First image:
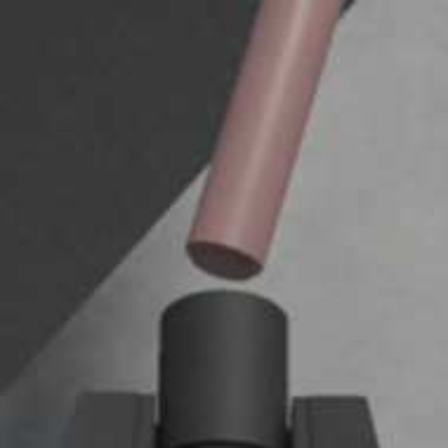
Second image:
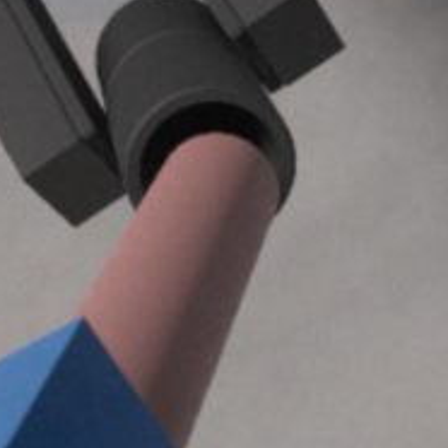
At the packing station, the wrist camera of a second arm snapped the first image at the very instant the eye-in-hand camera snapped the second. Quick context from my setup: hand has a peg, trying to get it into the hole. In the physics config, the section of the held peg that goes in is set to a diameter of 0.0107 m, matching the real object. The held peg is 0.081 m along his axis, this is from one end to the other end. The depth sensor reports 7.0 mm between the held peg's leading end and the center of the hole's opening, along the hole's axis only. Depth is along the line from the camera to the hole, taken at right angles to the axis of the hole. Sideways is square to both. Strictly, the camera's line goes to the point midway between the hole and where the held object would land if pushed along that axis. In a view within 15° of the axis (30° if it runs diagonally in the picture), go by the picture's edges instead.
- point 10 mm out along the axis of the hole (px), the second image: (225, 206)
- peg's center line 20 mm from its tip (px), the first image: (262, 131)
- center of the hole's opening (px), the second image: (210, 169)
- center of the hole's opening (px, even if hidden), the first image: (224, 319)
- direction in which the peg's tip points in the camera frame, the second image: [0.31, -0.33, 0.89]
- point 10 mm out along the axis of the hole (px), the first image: (225, 251)
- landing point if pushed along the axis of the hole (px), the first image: (220, 316)
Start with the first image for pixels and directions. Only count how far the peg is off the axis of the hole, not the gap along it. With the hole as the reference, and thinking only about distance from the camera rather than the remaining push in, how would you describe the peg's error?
Closer to the camera than the target
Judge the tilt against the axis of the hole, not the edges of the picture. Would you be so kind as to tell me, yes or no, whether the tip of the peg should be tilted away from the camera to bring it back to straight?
No
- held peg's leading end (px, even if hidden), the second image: (221, 185)
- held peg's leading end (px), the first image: (221, 268)
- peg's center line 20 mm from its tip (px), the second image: (178, 273)
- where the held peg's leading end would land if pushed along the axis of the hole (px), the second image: (210, 160)
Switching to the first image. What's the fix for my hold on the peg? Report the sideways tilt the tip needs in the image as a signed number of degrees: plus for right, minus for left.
15°
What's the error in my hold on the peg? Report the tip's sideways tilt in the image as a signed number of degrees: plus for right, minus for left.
-15°
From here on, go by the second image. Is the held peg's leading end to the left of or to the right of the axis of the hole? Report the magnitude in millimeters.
0 mm
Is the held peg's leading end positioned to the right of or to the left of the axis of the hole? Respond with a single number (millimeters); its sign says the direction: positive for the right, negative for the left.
0
